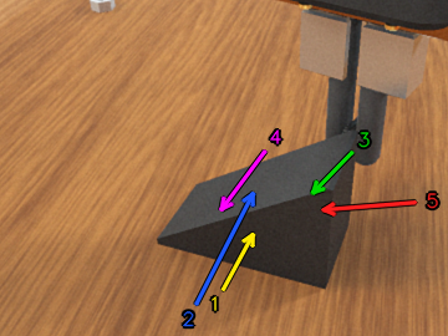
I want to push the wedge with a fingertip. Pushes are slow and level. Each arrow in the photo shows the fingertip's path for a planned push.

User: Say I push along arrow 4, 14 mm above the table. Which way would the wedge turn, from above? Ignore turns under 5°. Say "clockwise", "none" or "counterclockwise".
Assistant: counterclockwise
